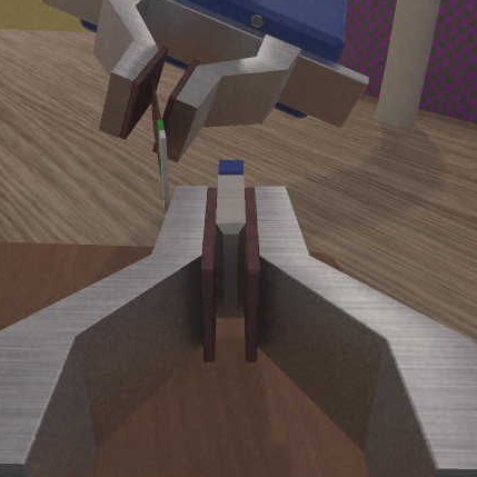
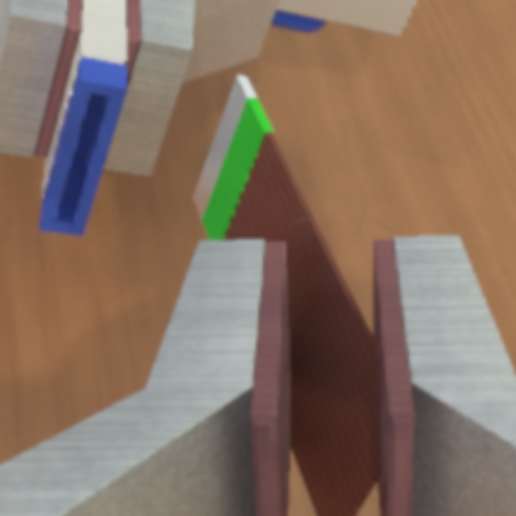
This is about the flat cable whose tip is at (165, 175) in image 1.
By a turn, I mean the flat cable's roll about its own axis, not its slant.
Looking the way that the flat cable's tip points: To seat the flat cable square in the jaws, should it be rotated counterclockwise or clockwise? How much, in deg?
Counterclockwise, 22°
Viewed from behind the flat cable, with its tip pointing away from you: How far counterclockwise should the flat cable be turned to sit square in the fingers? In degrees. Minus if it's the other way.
+22
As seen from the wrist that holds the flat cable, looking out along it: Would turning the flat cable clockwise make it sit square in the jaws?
No
